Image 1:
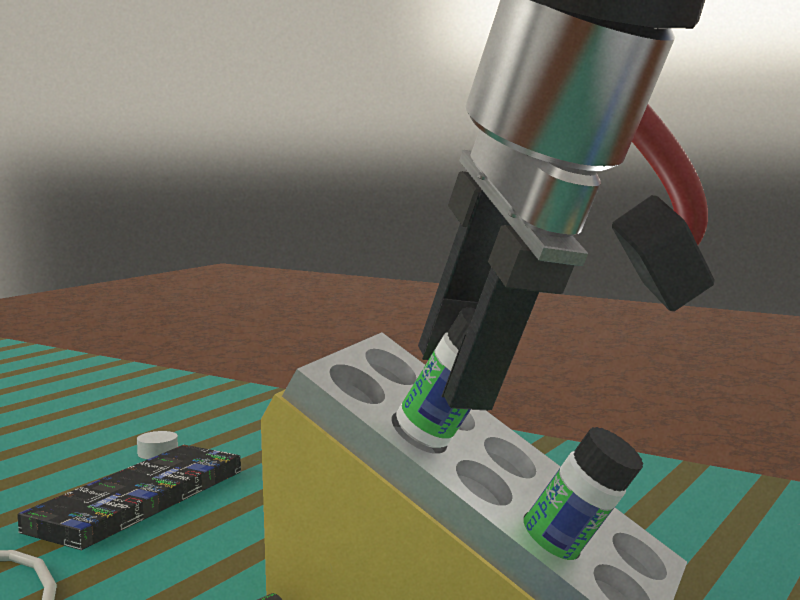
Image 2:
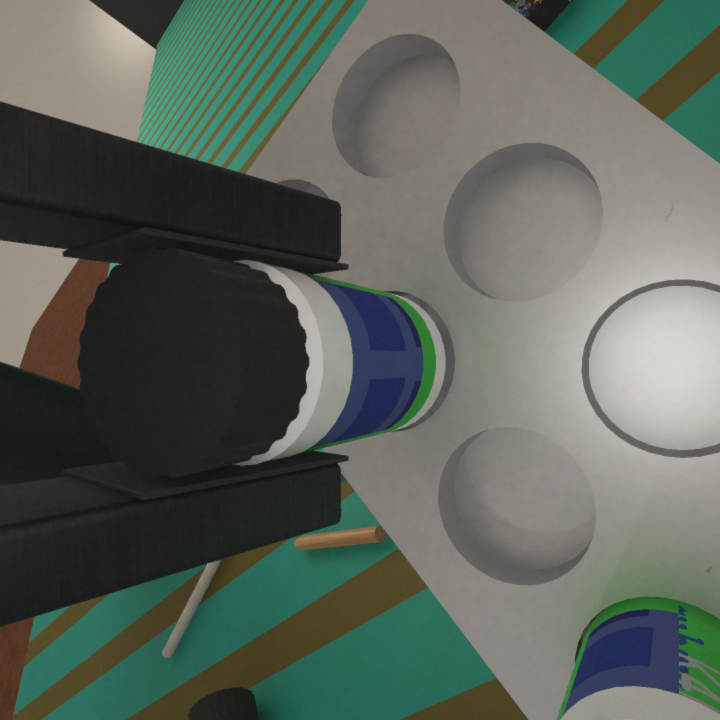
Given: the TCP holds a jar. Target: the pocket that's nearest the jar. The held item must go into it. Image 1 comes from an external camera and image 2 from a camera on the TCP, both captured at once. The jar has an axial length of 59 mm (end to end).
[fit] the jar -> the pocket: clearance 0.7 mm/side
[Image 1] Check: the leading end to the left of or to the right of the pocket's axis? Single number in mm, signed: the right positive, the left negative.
+0.1
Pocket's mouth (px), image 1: (419, 431)
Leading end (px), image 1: (421, 430)
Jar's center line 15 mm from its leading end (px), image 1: (437, 404)
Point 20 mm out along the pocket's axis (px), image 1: (441, 397)
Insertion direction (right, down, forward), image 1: [-0.47, 0.81, 0.36]
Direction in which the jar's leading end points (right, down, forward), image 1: [-0.47, 0.81, 0.35]
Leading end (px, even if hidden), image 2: (384, 362)
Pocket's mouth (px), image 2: (387, 361)
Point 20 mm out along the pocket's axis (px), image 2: (336, 361)
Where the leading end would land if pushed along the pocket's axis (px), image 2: (387, 362)
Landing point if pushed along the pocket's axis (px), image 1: (419, 432)
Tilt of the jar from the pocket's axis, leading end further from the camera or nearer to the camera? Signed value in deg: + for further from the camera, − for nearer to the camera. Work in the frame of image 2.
0
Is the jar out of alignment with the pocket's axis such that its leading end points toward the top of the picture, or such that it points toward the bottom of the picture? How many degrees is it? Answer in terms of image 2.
0°
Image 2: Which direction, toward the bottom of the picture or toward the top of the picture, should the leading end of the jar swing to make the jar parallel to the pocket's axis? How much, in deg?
0°
